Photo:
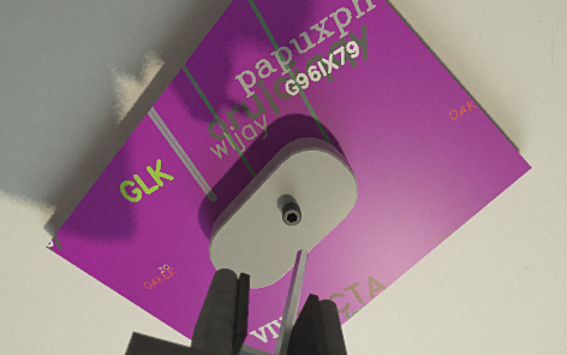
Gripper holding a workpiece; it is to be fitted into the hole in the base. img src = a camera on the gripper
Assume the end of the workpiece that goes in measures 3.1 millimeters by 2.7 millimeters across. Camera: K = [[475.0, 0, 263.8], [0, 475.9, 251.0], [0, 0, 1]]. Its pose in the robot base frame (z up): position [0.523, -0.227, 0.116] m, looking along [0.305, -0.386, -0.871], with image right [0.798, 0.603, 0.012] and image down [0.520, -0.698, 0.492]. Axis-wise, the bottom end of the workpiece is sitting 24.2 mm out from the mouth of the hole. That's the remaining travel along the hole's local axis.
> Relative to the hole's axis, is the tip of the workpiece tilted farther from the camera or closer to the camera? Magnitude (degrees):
15.2° closer
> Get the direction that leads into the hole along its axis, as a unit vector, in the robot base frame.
[0.00, 0.00, -1.00]
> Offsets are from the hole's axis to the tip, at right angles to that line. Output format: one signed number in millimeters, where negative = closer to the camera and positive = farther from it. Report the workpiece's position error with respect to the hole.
-1
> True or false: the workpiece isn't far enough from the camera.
True
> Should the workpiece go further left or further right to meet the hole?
left
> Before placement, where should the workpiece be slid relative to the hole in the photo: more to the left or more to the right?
It should be slid more to the left.
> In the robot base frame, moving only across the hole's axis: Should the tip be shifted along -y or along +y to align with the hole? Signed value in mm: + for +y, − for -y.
-2
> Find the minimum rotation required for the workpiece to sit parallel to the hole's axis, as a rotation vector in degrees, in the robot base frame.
[-22, 0, 0]
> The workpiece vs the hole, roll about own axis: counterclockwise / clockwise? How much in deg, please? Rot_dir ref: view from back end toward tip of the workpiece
Hard to tell from this view: probably between 5.0° clockwise and 25.0° counterclockwise. I'd look again from closer, or from another side.
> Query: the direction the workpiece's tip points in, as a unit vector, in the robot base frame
[0.00, 0.37, -0.93]
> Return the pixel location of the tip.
(303, 253)
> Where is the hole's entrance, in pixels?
(292, 217)
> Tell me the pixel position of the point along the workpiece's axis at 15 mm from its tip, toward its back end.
(293, 299)
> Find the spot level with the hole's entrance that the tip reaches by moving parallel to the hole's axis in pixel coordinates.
(296, 212)
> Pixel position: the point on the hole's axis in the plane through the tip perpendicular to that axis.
(298, 258)
